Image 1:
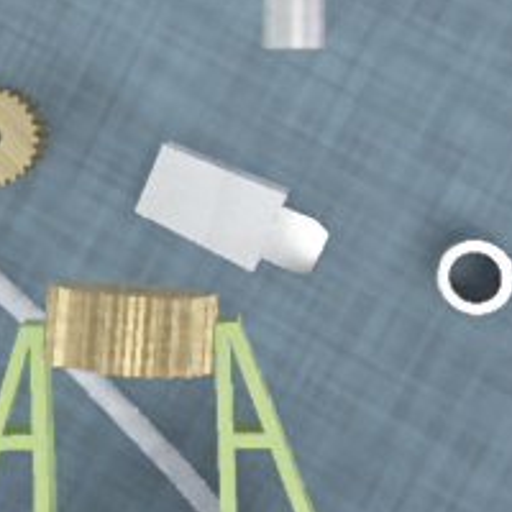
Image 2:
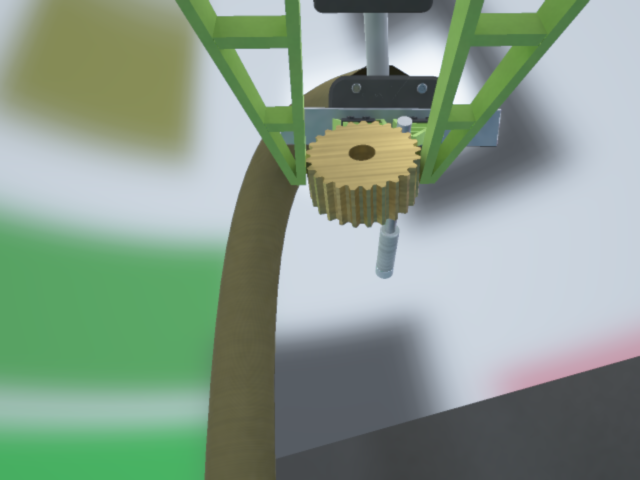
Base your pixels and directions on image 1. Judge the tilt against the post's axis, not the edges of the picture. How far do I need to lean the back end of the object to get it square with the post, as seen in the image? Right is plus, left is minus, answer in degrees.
4.0°

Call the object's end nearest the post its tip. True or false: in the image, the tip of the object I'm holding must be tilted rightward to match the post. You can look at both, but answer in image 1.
False

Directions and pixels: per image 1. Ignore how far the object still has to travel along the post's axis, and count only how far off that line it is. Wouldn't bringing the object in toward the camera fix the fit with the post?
Yes

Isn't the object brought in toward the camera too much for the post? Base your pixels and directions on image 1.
No

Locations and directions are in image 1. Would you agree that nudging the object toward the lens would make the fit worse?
No

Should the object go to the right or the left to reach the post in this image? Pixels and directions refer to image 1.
The right

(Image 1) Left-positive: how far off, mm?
17.0 mm

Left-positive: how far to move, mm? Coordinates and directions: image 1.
-17.0 mm

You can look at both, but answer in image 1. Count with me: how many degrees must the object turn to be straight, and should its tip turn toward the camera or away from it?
6.3 degrees, toward the camera.
